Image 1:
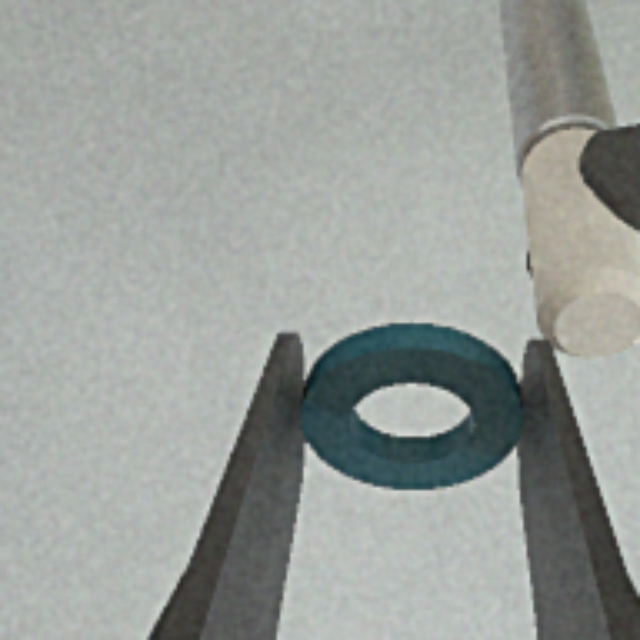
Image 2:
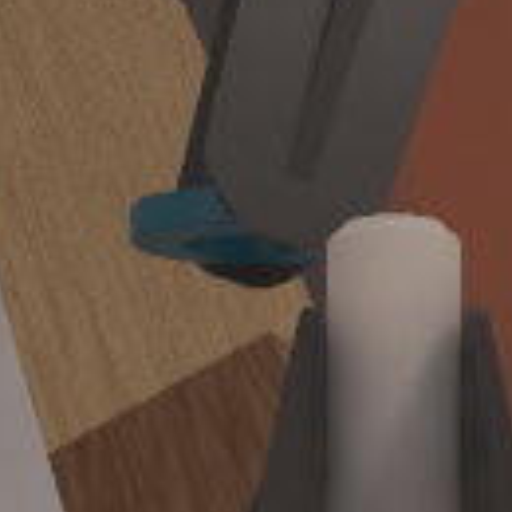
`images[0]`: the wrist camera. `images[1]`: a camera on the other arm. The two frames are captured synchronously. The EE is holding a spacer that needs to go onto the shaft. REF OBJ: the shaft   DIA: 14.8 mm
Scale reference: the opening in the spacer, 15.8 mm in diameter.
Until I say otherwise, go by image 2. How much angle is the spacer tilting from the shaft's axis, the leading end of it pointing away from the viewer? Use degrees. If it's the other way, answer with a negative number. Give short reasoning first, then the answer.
Leading end at [245, 246]
10 mm back along its center line: [243, 169]
If it were straight, that would be at [246, 169]
The difference has a component of 0.3 px toward the viewer
At about 2.15 px/mm, that's 0.3 / 2.15 = 0.1 mm
Its back end leans asin(0.1 / 10) = 1° that way, so its leading end points away from the viewer
Answer: +1

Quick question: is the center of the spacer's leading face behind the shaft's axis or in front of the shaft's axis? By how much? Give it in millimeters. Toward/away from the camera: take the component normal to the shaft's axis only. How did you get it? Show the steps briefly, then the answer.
Image 2: leading end at [245, 246], shaft at [393, 225]
Image 1: leading end at [412, 399], shaft at [598, 326]
Let g be the gap along the axis, d the offset away from image 2's camera, and s the offset to the right in image 2
s ≈ -17.6 mm
In image 2 it looks -2.6 mm out along the axis: 0.98 g - 0.22 d - 0.02 s = -2.6
In image 1 it looks -25.2 mm across the axis (right is positive): -0.86 d + 0.51 s = -25.2
Solving: g = 1.2 mm, d = 18.9 mm
Answer: 18.9 mm behind

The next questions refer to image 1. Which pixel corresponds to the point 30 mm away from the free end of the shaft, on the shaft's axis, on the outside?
[634, 529]

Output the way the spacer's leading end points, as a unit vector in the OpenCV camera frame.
[0.00, -0.76, 0.65]

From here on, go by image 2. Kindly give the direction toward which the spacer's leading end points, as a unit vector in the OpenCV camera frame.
[0.03, 1.00, -0.09]

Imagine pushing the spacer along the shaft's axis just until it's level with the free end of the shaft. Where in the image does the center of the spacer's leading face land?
[244, 255]

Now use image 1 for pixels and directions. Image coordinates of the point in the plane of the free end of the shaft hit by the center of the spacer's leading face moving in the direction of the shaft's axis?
[412, 392]
